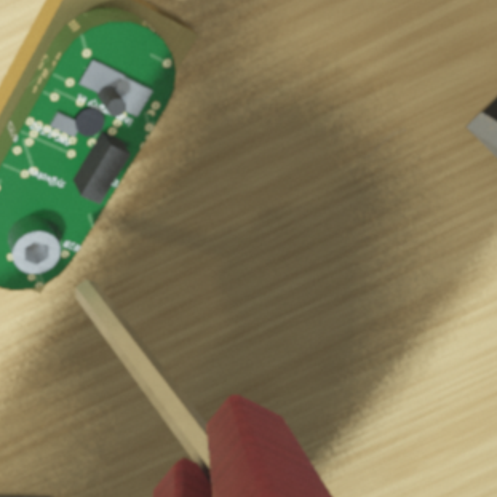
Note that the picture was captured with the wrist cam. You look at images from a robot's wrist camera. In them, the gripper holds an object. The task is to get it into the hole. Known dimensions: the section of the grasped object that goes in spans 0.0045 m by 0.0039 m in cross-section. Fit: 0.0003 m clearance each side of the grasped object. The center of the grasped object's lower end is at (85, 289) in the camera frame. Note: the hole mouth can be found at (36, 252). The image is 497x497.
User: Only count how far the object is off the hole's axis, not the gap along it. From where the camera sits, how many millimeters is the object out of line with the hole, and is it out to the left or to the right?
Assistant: 6 mm, to the right
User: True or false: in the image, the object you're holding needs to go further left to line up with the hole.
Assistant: True
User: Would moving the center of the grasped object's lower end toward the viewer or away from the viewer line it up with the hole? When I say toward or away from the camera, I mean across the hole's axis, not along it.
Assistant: Toward
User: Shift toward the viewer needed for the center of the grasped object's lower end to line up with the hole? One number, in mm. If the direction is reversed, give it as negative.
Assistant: 3
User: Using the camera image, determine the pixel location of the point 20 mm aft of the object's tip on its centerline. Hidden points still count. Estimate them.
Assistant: (135, 354)
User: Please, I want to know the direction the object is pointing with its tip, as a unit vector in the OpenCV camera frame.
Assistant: [-0.32, -0.43, 0.84]
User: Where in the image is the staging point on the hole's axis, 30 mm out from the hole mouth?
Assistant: (70, 348)
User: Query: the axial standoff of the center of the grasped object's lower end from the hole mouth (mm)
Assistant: 12
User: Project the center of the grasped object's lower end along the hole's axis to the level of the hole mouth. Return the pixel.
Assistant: (71, 253)
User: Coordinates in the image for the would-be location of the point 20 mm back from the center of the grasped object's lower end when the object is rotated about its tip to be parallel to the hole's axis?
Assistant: (114, 358)
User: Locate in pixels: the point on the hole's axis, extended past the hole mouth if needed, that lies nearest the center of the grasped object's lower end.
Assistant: (49, 288)
